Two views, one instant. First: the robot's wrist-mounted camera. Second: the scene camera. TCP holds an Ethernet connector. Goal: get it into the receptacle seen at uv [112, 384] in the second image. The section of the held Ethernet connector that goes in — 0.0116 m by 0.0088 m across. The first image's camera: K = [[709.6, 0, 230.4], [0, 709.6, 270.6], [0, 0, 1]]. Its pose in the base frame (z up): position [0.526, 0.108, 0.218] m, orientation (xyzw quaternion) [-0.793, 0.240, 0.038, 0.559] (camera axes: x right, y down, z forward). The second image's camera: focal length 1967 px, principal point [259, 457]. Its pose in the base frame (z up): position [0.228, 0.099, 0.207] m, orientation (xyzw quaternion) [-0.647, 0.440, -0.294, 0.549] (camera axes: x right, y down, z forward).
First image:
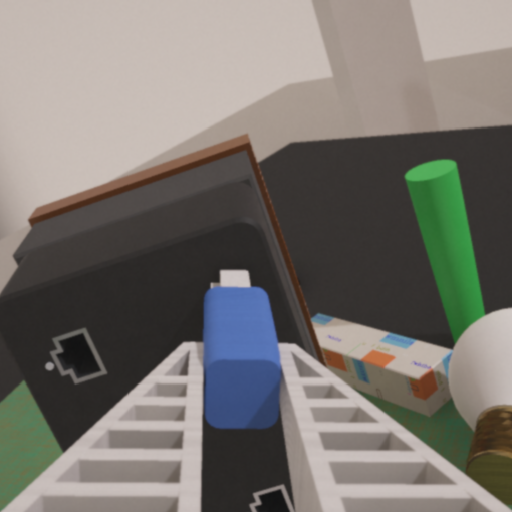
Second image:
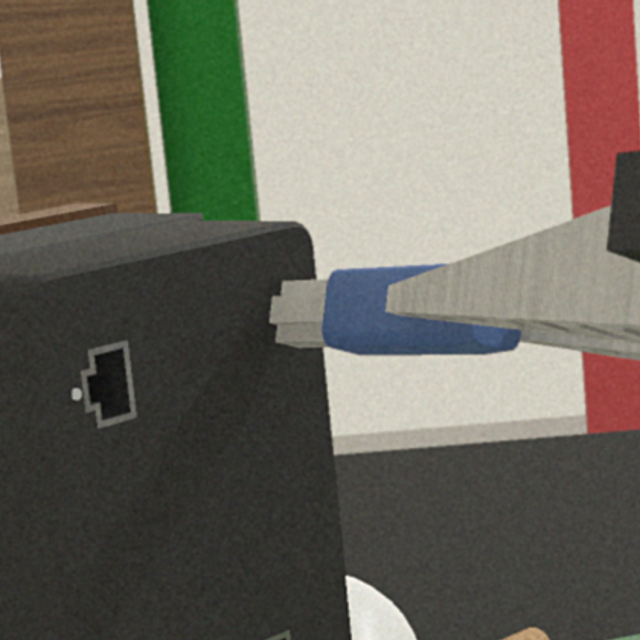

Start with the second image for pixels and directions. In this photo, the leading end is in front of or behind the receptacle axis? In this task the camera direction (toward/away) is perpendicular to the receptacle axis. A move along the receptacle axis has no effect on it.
Behind

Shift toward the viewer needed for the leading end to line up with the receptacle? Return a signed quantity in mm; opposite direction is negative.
40.5

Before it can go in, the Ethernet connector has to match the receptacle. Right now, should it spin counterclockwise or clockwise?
counterclockwise

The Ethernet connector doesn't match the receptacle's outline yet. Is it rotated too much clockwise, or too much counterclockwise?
It's rotated too much clockwise.

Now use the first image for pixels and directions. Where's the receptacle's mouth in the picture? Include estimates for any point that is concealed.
[80, 356]

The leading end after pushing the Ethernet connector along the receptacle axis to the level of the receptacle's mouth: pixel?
[233, 288]

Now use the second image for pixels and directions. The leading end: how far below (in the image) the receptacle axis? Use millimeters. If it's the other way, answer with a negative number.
-15.1

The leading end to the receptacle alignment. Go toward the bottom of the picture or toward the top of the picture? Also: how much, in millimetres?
Down, 15.1 mm

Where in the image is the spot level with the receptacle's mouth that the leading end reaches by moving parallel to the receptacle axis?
[280, 314]

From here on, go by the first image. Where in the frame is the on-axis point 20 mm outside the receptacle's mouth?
[65, 399]

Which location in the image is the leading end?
[233, 292]

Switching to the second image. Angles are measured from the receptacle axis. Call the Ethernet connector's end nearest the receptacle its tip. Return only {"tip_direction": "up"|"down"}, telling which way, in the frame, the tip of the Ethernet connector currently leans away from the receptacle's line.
{"tip_direction": "down"}

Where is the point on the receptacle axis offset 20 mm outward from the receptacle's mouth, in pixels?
[188, 391]

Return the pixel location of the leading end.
[290, 314]

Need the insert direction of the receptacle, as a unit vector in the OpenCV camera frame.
[-0.70, -0.09, 0.71]

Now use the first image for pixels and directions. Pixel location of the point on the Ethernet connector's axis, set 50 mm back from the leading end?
[242, 393]

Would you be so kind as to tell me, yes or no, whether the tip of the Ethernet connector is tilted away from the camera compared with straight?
Yes

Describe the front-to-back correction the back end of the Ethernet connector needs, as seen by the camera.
Leaning away from the camera
